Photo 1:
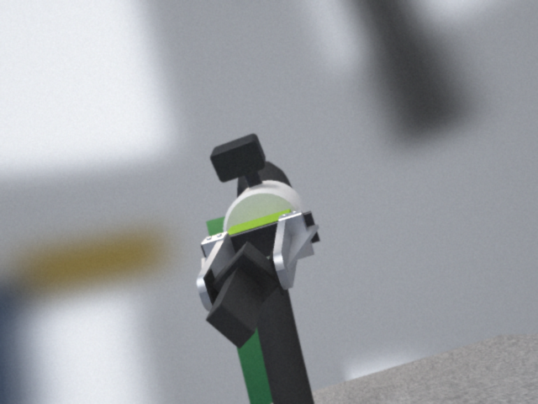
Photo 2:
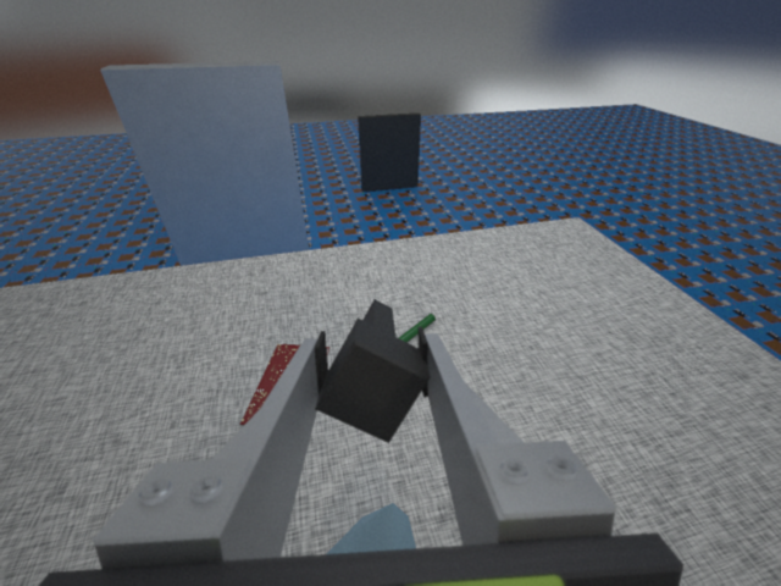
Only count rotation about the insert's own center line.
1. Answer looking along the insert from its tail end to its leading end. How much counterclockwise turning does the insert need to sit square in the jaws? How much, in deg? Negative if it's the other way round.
31

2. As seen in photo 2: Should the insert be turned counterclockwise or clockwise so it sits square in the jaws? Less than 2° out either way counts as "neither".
Counterclockwise

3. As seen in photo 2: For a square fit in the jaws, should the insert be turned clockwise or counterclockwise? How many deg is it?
Counterclockwise, 31°
